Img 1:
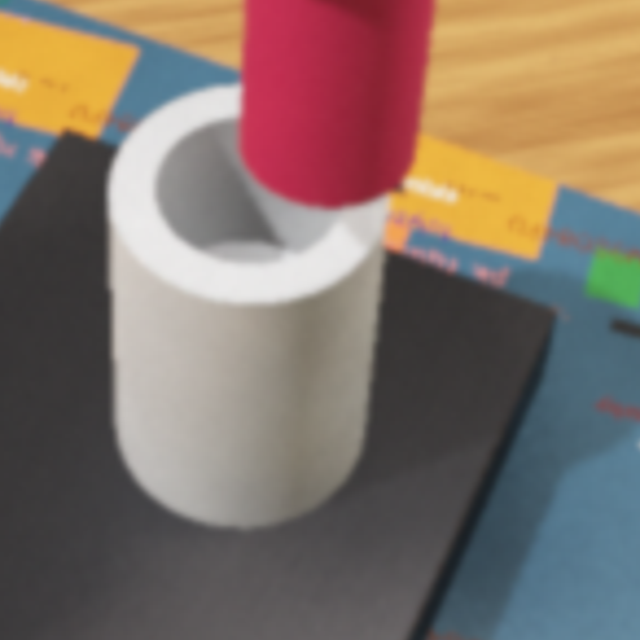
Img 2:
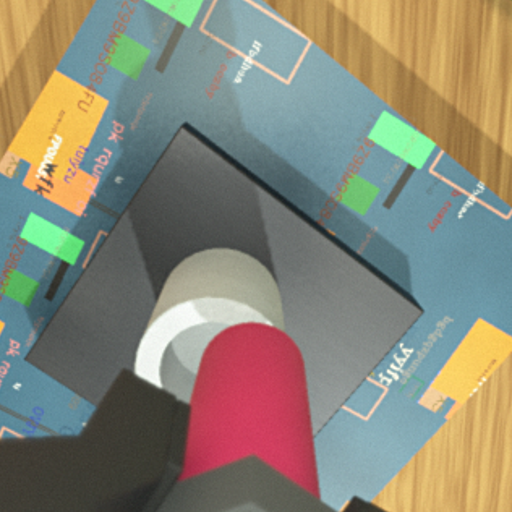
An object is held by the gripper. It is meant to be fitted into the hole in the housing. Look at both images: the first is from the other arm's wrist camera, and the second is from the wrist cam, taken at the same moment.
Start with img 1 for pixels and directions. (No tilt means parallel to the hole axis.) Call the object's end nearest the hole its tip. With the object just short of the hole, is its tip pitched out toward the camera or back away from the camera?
Out toward the camera
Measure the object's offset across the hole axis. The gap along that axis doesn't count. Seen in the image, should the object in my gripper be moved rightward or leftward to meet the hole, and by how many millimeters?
Leftward, 10 mm
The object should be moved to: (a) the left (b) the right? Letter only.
a
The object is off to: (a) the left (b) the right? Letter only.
b
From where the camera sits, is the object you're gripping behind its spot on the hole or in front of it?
In front
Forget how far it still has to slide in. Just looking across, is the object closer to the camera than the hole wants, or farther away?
closer
